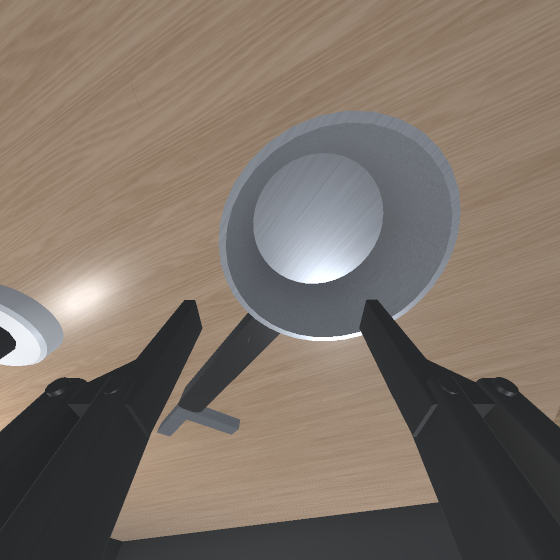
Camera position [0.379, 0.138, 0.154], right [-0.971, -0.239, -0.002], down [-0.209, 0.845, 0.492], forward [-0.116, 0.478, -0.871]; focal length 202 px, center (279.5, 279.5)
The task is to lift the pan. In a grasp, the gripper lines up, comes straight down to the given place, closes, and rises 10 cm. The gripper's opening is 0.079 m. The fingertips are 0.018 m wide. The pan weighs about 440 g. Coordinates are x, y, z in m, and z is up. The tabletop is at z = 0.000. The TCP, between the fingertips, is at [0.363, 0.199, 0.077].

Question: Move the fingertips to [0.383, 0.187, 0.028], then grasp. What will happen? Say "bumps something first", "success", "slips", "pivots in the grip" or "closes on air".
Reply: success

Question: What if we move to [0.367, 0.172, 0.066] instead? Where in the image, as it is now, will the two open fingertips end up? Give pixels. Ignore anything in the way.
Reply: [201, 253] and [371, 252]

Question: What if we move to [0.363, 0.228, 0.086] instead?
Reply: [190, 368] and [344, 368]

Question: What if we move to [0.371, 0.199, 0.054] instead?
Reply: [199, 286] and [336, 286]

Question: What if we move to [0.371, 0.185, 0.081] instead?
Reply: [180, 292] and [363, 292]

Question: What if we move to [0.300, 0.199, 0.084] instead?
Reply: [325, 348] and [487, 348]

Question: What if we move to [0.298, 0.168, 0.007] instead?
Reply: [322, 239] and [427, 239]

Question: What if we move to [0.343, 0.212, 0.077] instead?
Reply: [237, 340] and [387, 339]
